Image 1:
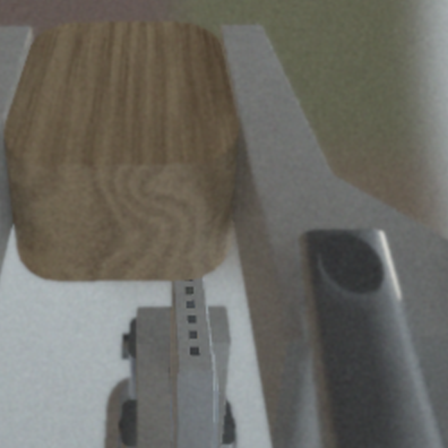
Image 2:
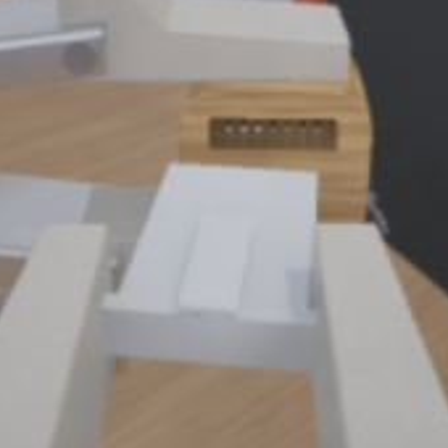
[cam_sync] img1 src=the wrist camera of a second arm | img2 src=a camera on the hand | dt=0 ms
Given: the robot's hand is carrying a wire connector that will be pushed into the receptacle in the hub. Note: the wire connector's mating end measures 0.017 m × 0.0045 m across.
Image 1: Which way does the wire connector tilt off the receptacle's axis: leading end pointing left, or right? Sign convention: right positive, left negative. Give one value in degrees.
-1

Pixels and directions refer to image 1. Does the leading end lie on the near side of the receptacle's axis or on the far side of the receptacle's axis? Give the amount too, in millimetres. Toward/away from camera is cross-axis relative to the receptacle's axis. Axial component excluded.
Near side, 3 mm

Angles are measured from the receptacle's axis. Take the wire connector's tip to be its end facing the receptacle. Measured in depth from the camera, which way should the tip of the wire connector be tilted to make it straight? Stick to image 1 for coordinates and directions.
Toward the camera

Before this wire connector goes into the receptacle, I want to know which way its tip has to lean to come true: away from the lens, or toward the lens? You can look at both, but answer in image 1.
Toward the lens
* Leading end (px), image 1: [190, 304]
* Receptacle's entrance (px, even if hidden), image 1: [172, 185]
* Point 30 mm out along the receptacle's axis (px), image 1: [169, 344]
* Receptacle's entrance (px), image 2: [273, 134]
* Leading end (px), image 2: [243, 184]
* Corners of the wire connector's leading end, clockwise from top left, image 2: [169, 162], [318, 171], [317, 206], [170, 196]
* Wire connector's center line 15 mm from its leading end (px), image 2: [224, 264]
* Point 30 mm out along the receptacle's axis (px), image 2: [275, 277]
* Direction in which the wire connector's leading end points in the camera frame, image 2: [0.11, -0.37, 0.92]
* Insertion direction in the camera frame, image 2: [0.02, -0.38, 0.93]
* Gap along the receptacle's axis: 17 mm
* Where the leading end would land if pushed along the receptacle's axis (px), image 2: [246, 117]
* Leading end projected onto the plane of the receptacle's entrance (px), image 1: [194, 209]

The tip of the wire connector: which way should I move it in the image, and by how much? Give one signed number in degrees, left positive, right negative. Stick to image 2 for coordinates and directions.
5°
